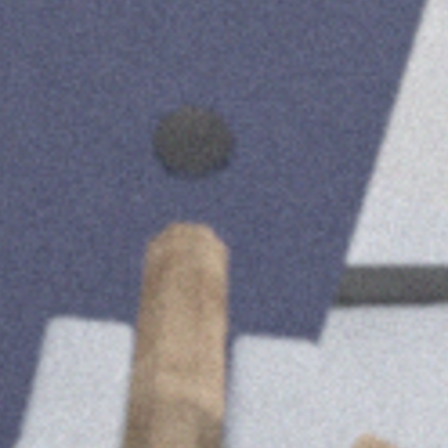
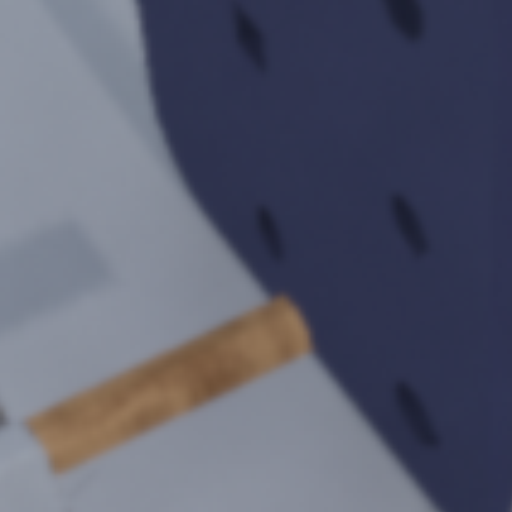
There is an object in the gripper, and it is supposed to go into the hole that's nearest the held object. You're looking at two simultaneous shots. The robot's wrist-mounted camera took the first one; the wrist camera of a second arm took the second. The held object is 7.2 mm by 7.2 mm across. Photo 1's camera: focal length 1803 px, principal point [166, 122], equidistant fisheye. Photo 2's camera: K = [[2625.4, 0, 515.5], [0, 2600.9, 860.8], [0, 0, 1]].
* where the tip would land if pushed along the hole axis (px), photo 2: [414, 266]
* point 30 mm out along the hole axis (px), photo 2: [184, 334]
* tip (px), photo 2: [294, 325]
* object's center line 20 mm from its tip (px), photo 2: [145, 397]
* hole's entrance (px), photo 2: [407, 227]
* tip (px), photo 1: [186, 261]
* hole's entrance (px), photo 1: [192, 146]
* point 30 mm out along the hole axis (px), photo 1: [183, 258]
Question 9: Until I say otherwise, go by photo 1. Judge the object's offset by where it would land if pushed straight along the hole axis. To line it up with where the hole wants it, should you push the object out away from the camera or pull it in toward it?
Pull in
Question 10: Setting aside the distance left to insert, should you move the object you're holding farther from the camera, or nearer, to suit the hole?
Nearer
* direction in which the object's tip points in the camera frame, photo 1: [0.04, -0.30, 0.95]
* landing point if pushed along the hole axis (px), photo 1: [190, 199]
